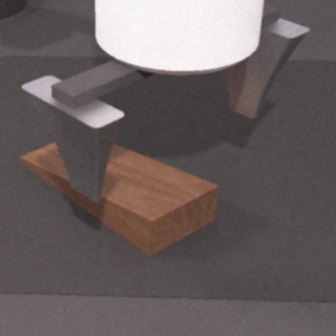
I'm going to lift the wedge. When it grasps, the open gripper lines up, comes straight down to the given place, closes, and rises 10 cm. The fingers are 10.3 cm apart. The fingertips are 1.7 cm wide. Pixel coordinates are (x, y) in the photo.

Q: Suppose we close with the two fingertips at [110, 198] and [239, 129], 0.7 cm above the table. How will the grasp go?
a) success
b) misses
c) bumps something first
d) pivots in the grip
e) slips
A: c
